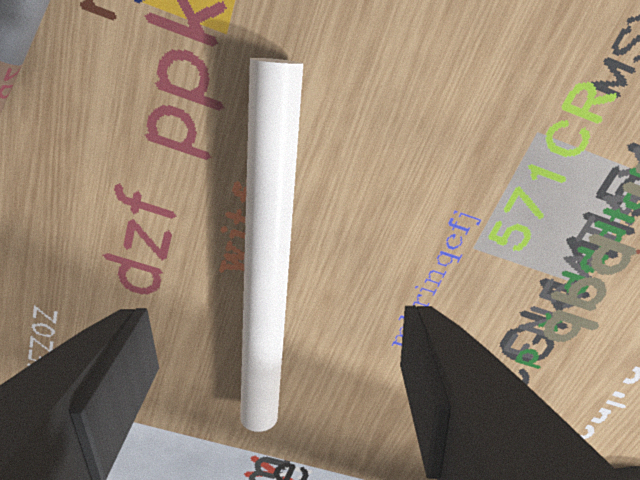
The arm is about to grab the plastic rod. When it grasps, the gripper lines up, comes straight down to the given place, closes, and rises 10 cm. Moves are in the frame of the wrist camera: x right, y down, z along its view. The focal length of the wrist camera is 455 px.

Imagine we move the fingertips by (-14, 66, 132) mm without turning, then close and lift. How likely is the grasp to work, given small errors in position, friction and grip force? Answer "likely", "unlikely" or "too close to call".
too close to call
